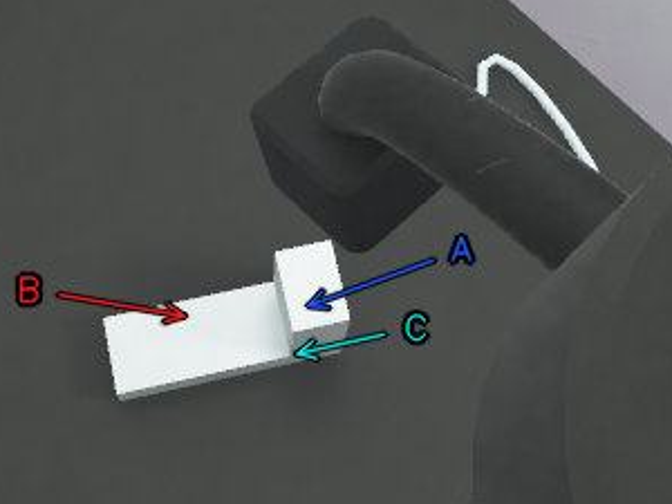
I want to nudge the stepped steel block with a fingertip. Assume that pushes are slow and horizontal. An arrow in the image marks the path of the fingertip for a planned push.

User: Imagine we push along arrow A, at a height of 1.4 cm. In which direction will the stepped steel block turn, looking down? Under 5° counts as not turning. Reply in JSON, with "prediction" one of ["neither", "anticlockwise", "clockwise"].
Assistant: {"prediction": "neither"}

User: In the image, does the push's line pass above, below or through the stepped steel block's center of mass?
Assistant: Through it

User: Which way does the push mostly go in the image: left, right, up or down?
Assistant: left
